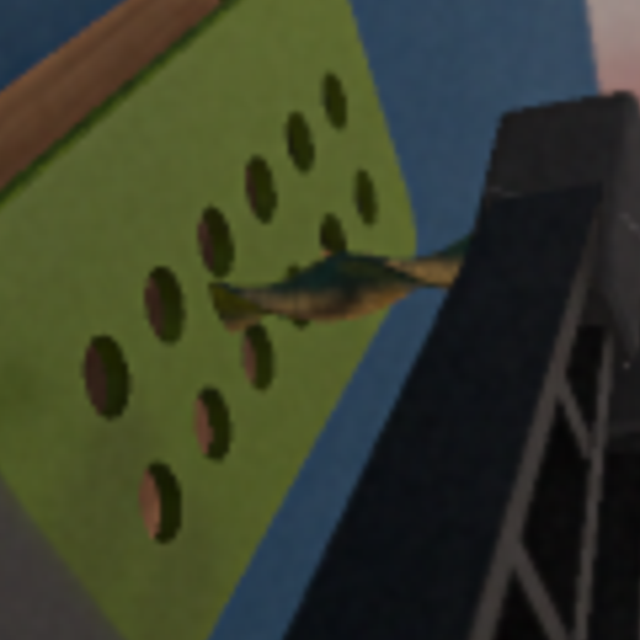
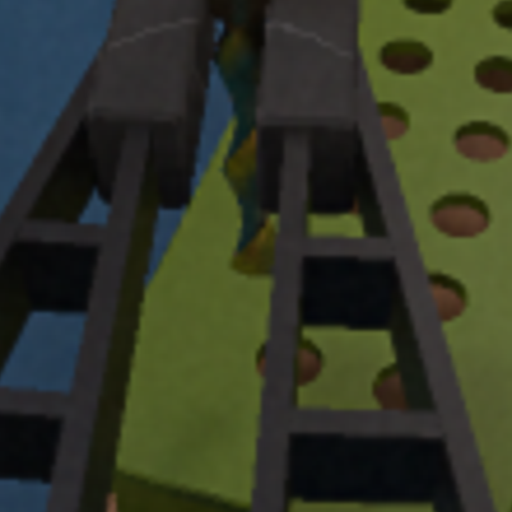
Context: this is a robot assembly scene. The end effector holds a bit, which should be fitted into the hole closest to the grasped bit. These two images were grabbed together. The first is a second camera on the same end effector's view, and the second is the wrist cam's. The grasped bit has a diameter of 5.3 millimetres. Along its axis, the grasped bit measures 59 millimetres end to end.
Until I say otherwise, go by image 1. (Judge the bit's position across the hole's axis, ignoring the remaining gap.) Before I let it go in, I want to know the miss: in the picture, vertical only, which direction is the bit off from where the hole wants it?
Up
